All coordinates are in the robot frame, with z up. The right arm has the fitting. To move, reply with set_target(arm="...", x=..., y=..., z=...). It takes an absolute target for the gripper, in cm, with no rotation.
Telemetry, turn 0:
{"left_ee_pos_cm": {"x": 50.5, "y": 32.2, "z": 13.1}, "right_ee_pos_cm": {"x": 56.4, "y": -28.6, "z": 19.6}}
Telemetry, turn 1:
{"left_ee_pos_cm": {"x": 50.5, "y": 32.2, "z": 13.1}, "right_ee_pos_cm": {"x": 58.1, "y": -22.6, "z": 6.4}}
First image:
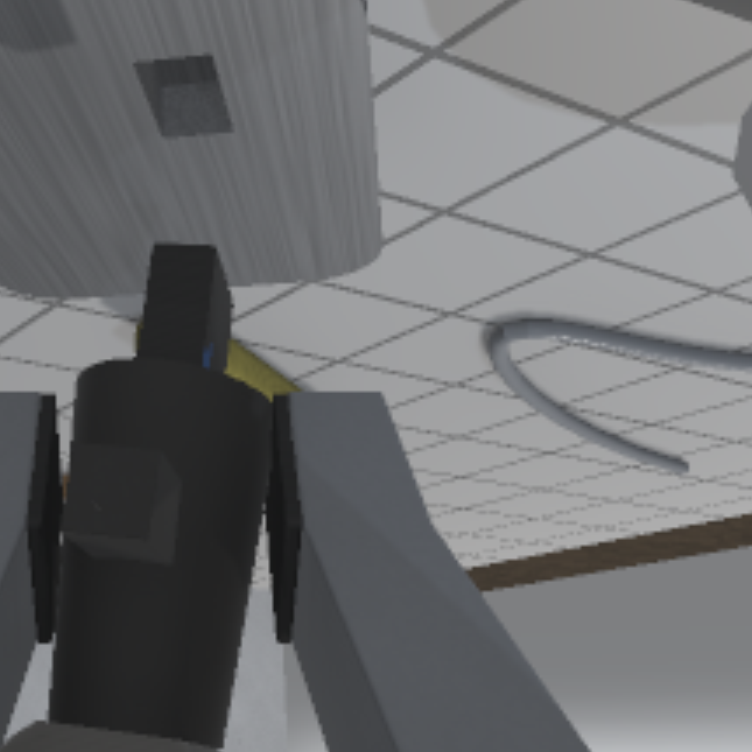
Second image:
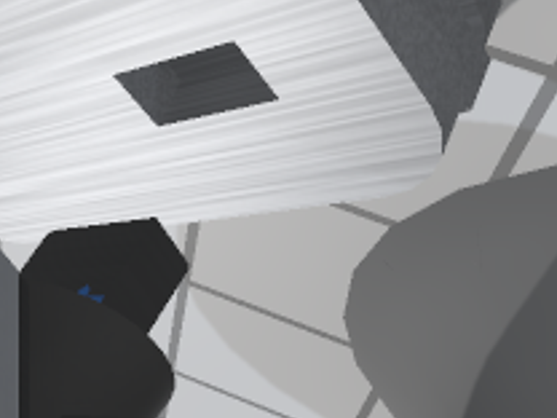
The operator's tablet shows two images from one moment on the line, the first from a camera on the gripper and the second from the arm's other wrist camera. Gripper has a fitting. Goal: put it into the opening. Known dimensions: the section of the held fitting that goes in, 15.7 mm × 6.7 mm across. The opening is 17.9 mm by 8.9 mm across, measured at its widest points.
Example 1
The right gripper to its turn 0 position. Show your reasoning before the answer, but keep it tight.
Now at {"x": 58.1, "y": -22.6, "z": 6.4}
Move by {"x": -1.7, "y": -6.0, "z": 13.2}
x: 58.1 - 1.7 = 56.4
y: -22.6 - 6.0 = -28.6
z: 6.4 + 13.2 = 19.6
=> set_target(arm="right", x=56.4, y=-28.6, z=19.6)

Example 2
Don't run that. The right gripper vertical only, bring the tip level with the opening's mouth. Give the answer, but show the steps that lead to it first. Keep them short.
Now at {"x": 58.1, "y": -22.6, "z": 6.4}
Move by {"x": 0.0, "y": 0.0, "z": -2.2}
x: 58.1 + 0.0 = 58.1
y: -22.6 + 0.0 = -22.6
z: 6.4 - 2.2 = 4.2
=> set_target(arm="right", x=58.1, y=-22.6, z=4.2)

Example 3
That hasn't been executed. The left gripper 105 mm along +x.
set_target(arm="left", x=61.0, y=32.2, z=13.1)
